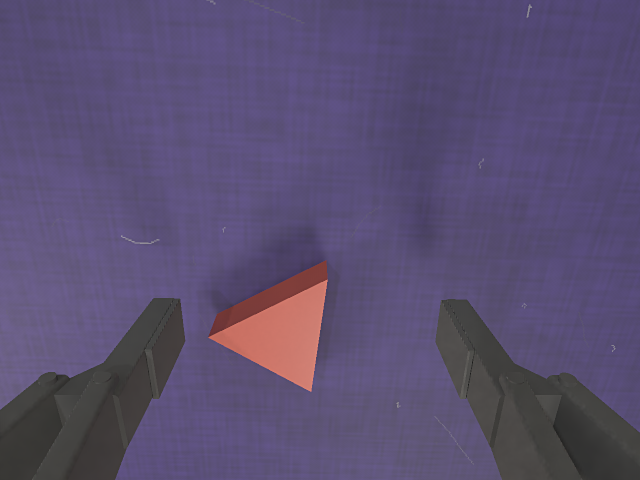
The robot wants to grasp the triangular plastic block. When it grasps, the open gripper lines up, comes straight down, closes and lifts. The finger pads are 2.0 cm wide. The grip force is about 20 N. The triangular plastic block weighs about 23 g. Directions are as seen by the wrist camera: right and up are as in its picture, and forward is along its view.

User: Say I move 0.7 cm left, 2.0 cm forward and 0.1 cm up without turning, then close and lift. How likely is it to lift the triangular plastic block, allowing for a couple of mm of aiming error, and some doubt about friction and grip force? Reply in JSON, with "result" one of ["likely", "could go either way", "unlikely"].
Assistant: {"result": "likely"}

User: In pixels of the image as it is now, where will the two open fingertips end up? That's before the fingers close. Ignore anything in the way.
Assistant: (182, 308) and (410, 309)

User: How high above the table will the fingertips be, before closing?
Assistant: 0.9 cm
